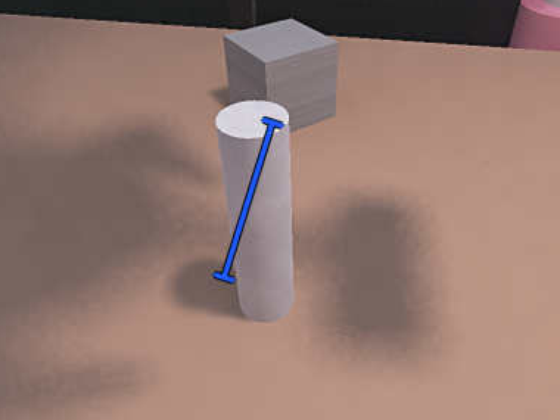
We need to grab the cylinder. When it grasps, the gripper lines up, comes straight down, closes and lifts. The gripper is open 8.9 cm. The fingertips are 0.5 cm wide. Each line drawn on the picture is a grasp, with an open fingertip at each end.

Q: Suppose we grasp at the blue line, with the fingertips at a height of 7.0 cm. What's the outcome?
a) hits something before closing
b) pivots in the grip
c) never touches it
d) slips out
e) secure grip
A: e
